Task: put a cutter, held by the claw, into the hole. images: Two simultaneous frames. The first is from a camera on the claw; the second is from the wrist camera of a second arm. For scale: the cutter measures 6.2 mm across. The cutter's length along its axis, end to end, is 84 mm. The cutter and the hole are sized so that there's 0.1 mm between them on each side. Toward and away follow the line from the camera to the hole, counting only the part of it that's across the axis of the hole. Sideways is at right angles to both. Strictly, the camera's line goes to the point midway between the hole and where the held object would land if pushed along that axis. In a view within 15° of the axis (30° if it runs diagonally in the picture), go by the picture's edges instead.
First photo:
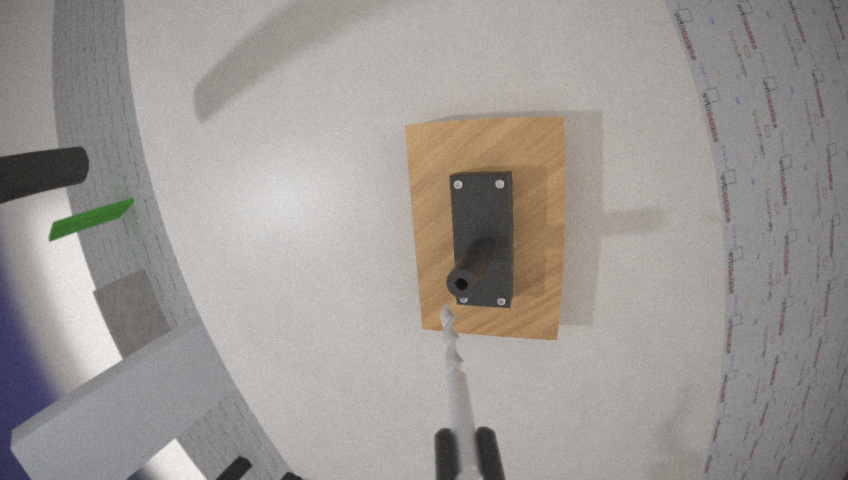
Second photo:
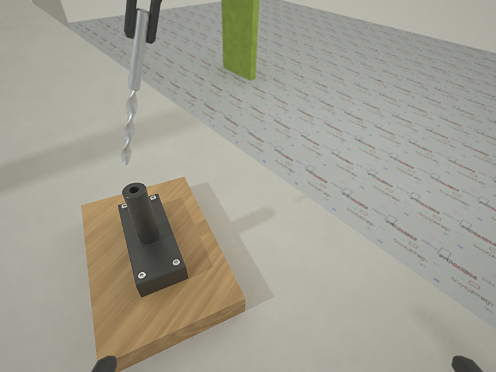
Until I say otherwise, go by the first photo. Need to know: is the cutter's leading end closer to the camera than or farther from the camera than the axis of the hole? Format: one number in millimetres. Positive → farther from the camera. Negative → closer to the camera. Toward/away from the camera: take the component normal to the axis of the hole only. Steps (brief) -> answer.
The first photo: leading end at (447, 310), hole at (461, 284)
The second photo: leading end at (124, 162), hole at (134, 189)
Let g be the gap along the axis, d the offset away from the first photo's camera, and s the offset to the right in the first photo
s ≈ 0.5 mm
In the first photo it looks 12.4 mm out along the axis: 0.47 g + 0.89 d = 12.4
In the second photo it looks 17.8 mm out along the axis: 0.76 g - 0.56 d - 0.34 s = 17.8
Solving: g = 24.4 mm, d = 1.0 mm
=> 1.0
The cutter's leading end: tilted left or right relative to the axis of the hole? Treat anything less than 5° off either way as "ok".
Left
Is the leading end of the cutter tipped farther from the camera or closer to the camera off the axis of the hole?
Farther
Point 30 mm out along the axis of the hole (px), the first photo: (443, 313)
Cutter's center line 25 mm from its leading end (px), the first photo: (451, 341)
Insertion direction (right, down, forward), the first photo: [0.33, -0.29, 0.90]
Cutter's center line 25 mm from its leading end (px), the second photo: (129, 125)
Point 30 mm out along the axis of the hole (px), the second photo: (122, 153)
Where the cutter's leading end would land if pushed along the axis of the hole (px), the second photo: (134, 191)
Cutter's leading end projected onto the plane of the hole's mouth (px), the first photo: (461, 286)
